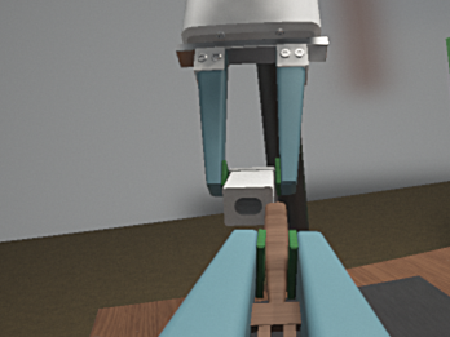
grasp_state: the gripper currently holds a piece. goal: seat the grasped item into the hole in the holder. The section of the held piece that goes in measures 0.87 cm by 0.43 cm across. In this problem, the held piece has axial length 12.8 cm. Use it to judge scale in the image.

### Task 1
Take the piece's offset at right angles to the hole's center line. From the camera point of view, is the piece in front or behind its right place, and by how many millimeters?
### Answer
In front, 2 mm
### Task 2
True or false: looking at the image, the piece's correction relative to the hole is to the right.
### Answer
False
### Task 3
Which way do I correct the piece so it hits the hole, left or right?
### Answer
left
